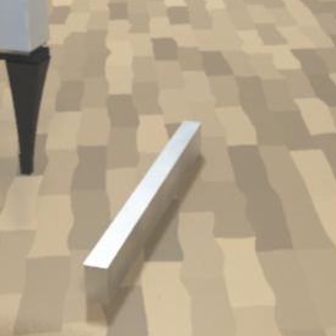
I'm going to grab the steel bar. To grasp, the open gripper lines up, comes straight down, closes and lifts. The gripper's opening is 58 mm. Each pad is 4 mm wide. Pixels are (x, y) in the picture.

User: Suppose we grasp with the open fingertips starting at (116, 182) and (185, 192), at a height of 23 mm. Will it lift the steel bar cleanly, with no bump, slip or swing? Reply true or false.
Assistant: true
